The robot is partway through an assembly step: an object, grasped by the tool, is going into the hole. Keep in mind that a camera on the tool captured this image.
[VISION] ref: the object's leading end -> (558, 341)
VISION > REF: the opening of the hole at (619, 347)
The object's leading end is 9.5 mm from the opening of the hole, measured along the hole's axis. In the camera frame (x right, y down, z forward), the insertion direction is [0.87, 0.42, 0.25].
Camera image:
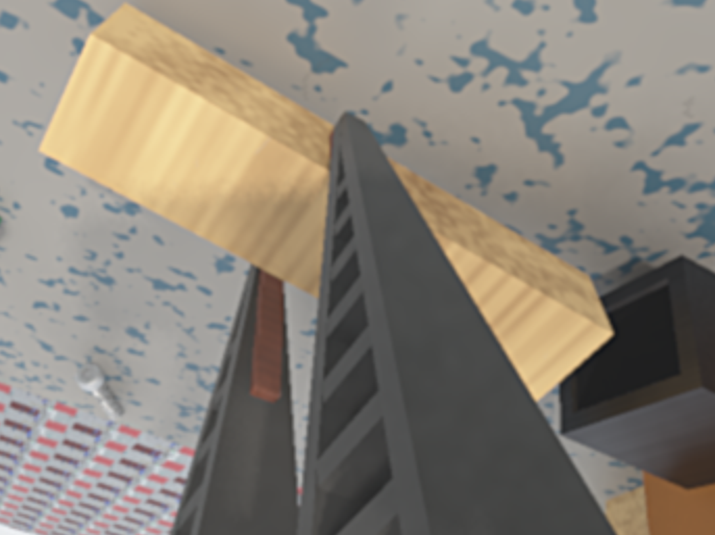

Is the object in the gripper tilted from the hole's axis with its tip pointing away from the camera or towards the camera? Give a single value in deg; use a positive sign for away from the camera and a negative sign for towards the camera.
-3
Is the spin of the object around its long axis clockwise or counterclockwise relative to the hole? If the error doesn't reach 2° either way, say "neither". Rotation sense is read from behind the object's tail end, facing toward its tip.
Counterclockwise
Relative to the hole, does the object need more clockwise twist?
Yes.
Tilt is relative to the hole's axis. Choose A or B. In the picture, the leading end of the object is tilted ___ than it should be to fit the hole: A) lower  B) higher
A
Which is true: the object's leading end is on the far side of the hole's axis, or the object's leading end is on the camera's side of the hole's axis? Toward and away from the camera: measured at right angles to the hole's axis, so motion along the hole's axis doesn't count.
Far side
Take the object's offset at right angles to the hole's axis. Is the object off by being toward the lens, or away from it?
Away from the lens, 5 mm.
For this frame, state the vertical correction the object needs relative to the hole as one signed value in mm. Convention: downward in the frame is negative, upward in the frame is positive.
+4 mm
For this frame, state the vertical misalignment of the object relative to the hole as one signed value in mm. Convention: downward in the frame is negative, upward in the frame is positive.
-4 mm
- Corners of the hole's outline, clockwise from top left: (571, 327), (665, 282), (677, 372), (574, 410)
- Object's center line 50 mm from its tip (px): (353, 227)
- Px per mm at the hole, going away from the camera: 3.5
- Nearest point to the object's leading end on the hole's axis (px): (582, 330)
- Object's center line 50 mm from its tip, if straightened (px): (349, 244)
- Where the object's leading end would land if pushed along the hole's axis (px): (594, 358)
